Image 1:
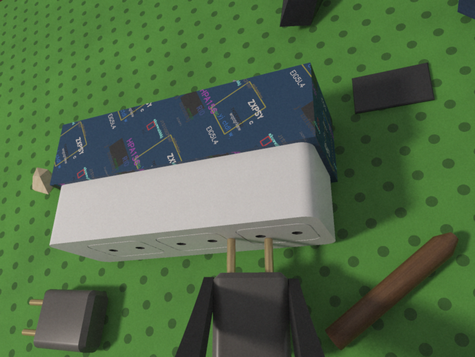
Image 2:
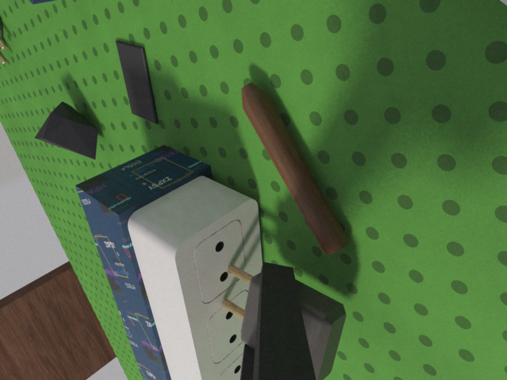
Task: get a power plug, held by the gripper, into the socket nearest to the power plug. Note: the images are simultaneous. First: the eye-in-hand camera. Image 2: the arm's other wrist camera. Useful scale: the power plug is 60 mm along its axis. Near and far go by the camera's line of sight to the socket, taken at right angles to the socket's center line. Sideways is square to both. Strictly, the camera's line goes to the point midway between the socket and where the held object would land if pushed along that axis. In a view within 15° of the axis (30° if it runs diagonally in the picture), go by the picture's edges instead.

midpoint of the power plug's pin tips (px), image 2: [226, 285]
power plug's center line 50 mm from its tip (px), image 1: [251, 344]
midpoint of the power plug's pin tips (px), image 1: [249, 238]
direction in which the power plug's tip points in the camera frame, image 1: [0.00, -0.93, 0.36]
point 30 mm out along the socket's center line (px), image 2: [269, 291]
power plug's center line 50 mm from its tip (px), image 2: [311, 336]
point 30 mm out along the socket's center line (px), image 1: [280, 297]

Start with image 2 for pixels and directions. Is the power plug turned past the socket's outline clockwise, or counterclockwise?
clockwise

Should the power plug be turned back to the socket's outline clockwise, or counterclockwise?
counterclockwise
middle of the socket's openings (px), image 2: [221, 262]

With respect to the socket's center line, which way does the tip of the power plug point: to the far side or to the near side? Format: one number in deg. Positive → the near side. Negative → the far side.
1

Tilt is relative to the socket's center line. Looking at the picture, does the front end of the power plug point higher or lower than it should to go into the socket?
lower

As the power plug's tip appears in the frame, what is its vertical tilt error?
Tip tilted down
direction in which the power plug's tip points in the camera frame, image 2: [-0.75, -0.31, 0.58]
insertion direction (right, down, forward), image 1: [0.01, -0.92, 0.40]
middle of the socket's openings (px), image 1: [278, 234]
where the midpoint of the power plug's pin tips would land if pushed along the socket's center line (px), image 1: [249, 237]
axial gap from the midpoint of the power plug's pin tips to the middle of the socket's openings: 0 mm

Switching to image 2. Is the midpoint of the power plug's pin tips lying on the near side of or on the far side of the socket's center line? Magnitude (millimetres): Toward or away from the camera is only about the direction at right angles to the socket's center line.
far side, 13 mm

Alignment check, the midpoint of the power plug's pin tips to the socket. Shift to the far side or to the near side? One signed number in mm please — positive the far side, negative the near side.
-13
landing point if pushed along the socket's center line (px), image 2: [226, 285]

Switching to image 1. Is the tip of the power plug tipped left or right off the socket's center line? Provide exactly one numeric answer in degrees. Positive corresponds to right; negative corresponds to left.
-1

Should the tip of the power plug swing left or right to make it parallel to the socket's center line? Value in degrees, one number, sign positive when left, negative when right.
-1
